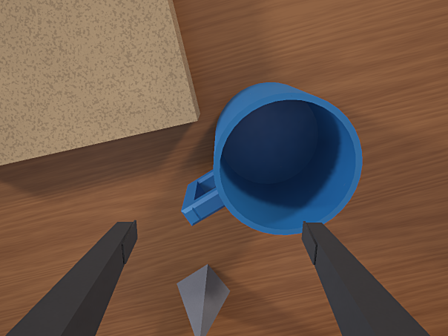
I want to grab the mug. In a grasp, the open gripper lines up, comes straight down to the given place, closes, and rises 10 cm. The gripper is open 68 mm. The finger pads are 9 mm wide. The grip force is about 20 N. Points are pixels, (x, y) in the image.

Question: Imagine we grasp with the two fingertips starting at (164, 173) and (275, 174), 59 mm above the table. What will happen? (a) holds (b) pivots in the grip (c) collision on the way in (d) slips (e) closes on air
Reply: a
